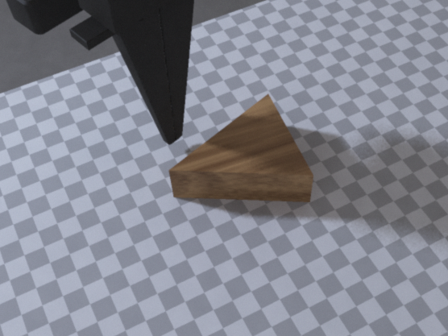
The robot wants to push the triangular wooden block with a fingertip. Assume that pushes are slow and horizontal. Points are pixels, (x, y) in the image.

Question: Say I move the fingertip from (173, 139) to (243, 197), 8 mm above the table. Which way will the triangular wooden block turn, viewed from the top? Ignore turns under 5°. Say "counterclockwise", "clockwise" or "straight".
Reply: counterclockwise
